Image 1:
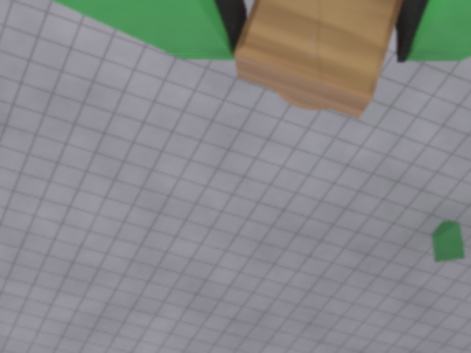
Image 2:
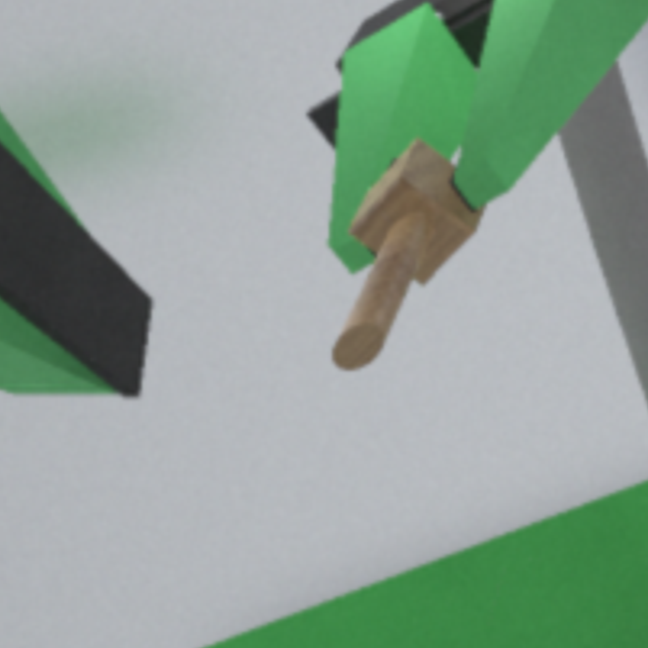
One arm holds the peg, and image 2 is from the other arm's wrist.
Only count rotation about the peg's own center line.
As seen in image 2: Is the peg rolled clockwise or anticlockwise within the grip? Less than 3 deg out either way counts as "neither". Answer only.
anticlockwise
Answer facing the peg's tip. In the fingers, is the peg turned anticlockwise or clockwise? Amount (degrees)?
anticlockwise, 17.8 deg
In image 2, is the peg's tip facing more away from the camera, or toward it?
toward
